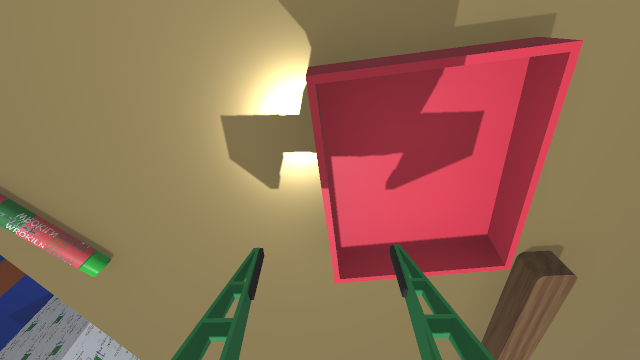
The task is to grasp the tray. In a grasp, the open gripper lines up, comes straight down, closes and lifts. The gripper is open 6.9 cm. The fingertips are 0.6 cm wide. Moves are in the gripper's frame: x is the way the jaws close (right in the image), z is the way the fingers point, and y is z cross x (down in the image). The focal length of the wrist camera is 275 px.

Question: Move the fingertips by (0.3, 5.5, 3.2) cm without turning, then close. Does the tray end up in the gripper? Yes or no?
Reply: No

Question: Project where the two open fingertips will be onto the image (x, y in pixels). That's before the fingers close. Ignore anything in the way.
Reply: (284, 274) and (377, 272)
